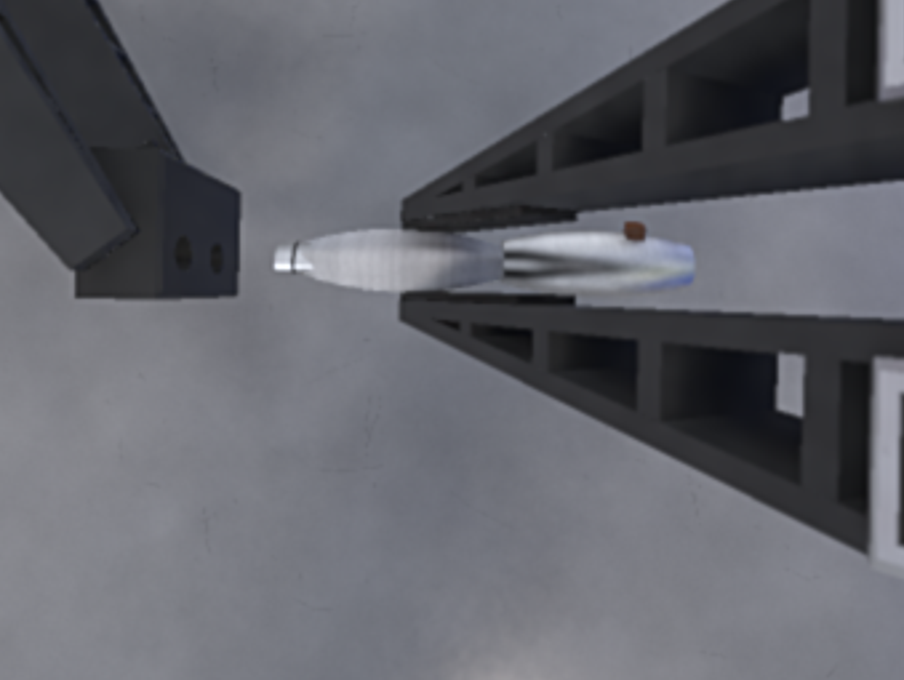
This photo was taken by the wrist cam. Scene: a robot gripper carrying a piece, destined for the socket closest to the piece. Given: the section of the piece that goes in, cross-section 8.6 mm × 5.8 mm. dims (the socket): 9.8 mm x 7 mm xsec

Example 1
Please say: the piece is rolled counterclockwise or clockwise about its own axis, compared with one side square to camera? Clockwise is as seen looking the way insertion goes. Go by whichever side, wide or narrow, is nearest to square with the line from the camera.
counterclockwise

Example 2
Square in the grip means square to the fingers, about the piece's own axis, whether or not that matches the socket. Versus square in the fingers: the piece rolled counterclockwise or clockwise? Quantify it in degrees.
Hard to tell from this view: probably between 9° counterclockwise and 39° counterclockwise. A closer look or another angle would help.

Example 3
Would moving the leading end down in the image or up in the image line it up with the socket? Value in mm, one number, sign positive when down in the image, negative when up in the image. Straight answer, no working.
0

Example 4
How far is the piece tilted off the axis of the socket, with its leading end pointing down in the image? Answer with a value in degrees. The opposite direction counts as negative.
0

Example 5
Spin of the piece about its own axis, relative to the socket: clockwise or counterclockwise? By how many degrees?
Can't tell exactly from this view: probably between 20° counterclockwise and 50° counterclockwise. A closer look or another angle would help.
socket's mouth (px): (184, 253)
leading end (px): (278, 257)
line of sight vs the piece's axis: 78°
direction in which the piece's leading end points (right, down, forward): [-1.00, -0.02, 0.04]
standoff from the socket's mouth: 19 mm
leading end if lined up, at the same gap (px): (276, 255)
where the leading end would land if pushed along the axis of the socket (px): (187, 255)
